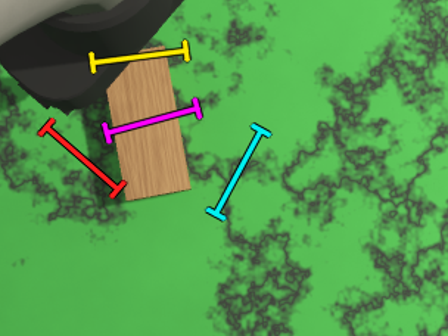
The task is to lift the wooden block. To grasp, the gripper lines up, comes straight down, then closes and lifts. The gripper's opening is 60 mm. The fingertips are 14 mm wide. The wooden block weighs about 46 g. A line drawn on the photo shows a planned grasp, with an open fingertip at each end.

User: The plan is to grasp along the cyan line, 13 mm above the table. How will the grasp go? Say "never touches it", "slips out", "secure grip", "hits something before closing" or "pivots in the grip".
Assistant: never touches it
